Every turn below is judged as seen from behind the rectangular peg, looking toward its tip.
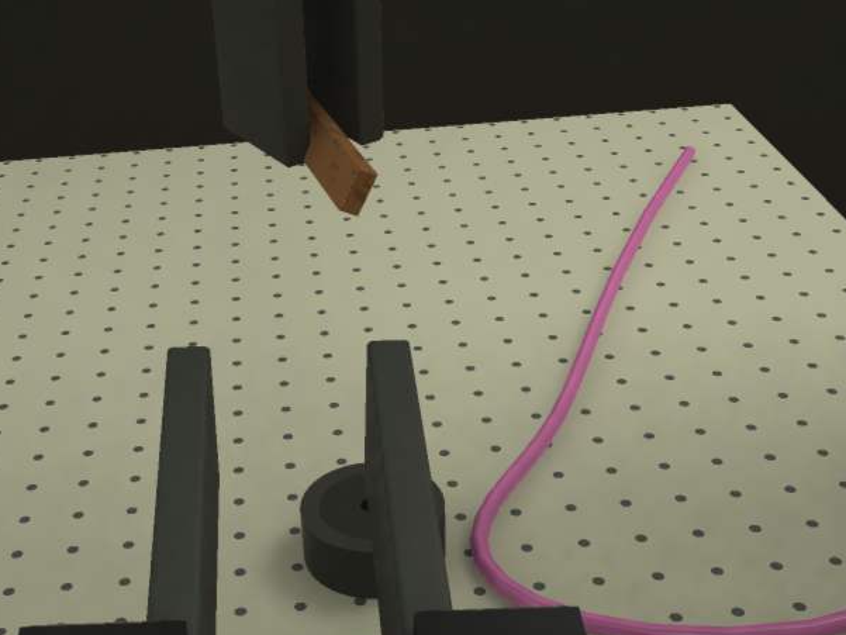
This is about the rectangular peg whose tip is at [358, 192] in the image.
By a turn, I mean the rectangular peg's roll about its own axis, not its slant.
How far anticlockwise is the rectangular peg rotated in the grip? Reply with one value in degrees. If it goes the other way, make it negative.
28
